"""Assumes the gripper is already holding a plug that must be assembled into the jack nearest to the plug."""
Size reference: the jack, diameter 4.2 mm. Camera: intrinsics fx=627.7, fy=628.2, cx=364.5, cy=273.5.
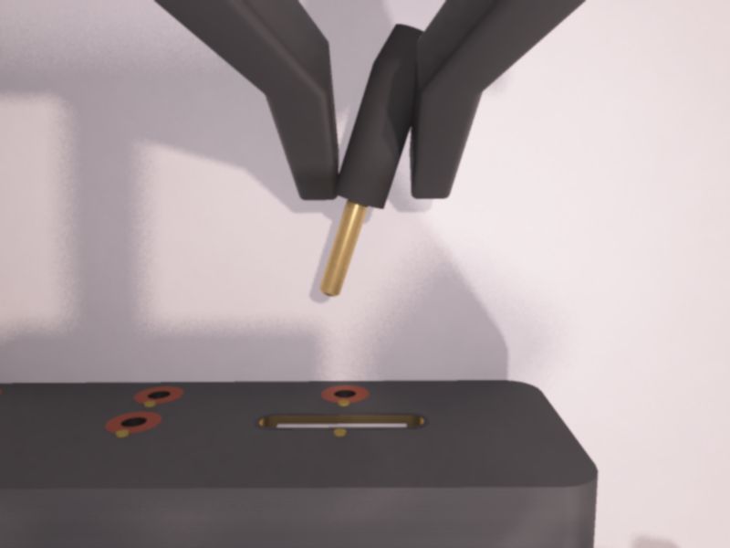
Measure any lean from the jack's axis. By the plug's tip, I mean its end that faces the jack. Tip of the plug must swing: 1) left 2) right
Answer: 2

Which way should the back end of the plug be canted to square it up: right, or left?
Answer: It should be canted left.

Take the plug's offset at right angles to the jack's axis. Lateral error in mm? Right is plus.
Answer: -3 mm

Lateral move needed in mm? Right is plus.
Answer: 3 mm

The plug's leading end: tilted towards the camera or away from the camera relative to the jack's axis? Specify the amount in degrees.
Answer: 3° away

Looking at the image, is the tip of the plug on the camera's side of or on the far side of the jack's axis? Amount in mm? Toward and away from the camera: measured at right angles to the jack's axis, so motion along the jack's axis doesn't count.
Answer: 1 mm to the far side
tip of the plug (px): [328, 294]
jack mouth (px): [345, 394]
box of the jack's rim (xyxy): [333, 390, 356, 398]
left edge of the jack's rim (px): [333, 394]
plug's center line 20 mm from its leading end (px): [361, 189]
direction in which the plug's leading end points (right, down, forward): [-0.31, 0.93, 0.19]

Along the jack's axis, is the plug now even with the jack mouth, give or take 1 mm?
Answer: no
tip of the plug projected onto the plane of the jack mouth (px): [330, 393]
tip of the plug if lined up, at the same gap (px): [343, 294]
